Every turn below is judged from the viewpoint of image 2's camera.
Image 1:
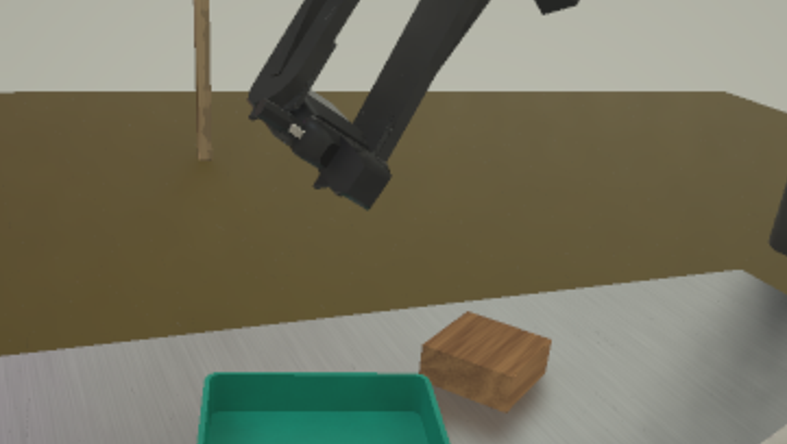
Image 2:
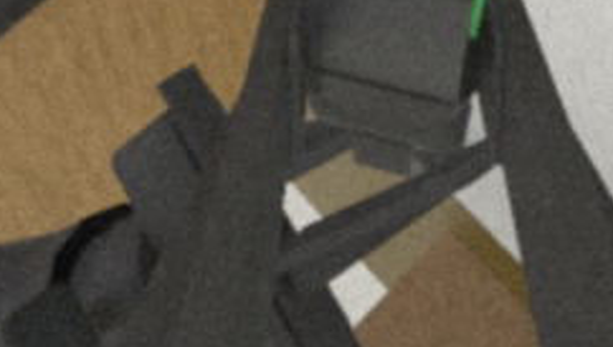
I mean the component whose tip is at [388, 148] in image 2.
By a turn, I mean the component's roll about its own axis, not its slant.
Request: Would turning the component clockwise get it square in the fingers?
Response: No
